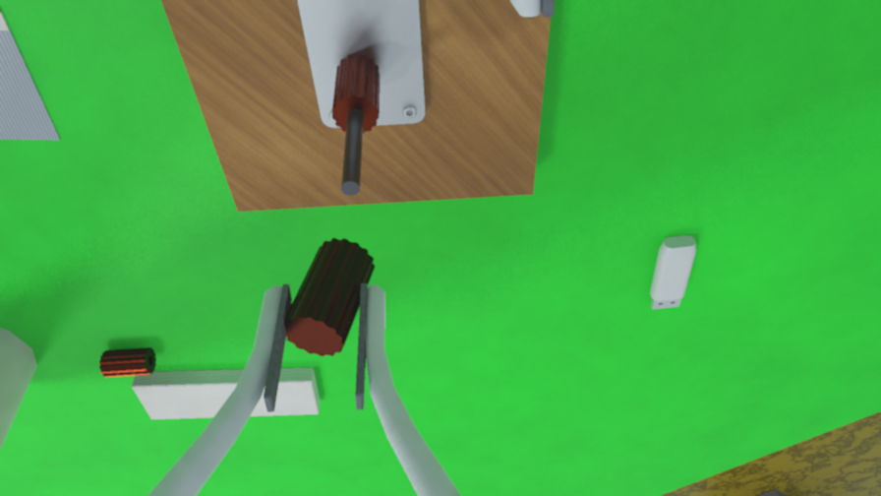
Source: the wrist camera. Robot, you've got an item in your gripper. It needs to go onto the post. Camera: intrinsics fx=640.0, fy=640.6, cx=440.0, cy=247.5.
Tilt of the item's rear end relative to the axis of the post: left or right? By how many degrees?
15 degrees left

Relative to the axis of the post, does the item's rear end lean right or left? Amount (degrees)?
15 degrees left

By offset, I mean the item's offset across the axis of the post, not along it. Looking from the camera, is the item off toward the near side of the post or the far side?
Far side
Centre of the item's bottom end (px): x=346, y=258
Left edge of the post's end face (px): x=341, y=187
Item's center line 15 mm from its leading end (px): x=326, y=305
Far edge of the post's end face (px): x=350, y=195
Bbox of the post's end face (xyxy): [341, 181, 359, 195]
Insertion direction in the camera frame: [-0.05, -0.73, 0.68]
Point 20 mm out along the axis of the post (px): x=346, y=242
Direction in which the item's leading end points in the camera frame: [0.22, -0.71, 0.67]
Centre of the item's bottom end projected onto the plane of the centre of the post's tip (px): x=351, y=191
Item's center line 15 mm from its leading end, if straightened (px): x=343, y=307
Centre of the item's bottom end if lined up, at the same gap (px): x=346, y=255
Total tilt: 15 degrees
